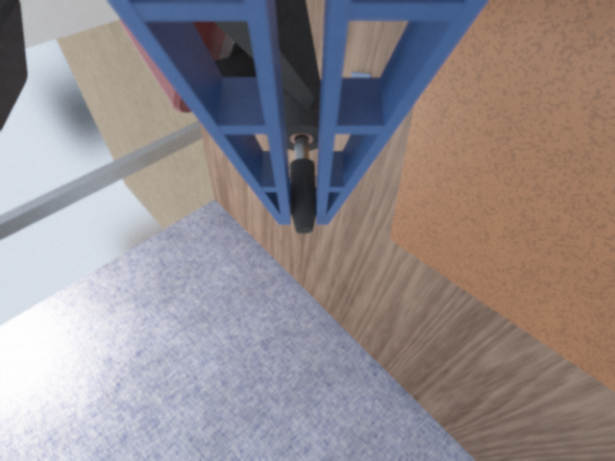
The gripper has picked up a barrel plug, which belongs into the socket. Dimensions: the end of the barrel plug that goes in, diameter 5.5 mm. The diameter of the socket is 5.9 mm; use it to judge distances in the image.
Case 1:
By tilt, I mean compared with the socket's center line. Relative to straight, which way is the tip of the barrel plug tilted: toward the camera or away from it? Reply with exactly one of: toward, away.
away
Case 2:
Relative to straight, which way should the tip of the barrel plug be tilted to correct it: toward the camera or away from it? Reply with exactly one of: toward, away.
toward
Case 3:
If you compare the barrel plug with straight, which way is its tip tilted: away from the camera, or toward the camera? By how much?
Away from the camera, 2 degrees
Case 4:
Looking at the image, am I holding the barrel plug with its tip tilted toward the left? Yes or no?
Yes
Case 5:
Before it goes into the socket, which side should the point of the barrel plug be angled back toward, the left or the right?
It should be angled back toward the right.
